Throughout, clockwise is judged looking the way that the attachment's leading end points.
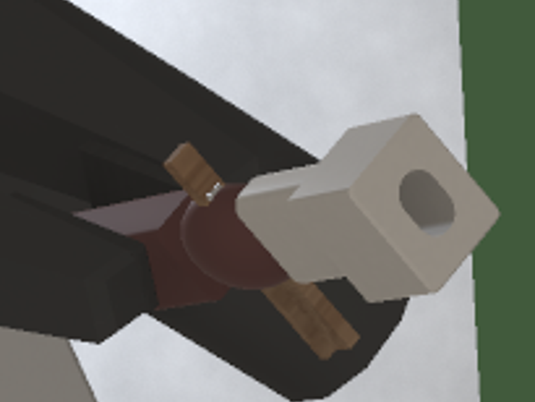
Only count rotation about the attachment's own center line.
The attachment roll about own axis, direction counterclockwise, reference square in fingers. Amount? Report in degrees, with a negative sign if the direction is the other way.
-13.2
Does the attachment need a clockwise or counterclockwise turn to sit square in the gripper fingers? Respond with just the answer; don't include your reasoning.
Counterclockwise
